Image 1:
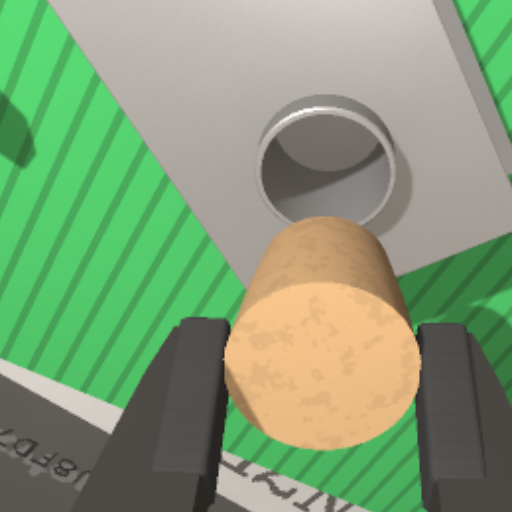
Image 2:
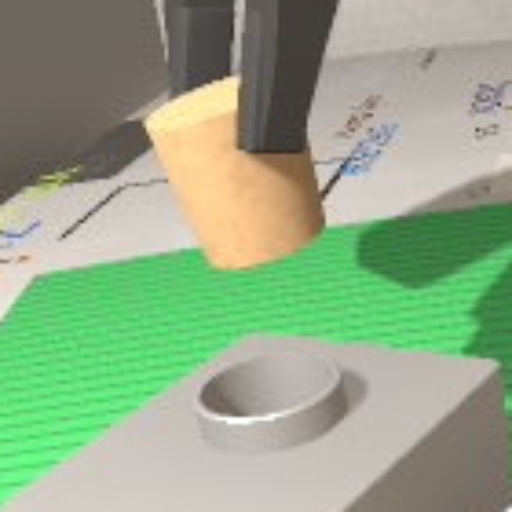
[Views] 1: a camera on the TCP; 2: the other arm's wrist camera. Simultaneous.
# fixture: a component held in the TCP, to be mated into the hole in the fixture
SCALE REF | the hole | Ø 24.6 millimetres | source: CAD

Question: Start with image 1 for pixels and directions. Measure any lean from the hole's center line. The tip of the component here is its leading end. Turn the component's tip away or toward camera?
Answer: toward
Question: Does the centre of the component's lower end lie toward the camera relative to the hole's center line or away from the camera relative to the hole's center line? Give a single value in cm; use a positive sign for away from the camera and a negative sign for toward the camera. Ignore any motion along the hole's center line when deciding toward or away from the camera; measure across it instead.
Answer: 0.6
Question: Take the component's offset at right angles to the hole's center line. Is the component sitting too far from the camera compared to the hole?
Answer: Yes
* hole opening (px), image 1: (325, 175)
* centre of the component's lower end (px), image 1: (325, 277)
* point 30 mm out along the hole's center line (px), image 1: (321, 263)
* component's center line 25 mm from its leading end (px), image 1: (322, 364)
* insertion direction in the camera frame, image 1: [0.01, -0.50, 0.87]
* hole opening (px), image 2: (266, 383)
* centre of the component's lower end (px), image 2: (266, 238)
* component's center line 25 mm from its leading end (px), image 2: (219, 105)
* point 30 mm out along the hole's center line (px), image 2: (233, 225)
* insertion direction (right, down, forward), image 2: [0.14, 0.86, 0.50]
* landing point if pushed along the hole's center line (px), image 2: (293, 372)
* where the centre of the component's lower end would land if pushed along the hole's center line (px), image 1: (328, 201)
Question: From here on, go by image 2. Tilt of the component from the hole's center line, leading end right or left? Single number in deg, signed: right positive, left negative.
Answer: 8
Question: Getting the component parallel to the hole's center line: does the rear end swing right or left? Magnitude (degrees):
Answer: right, 8°
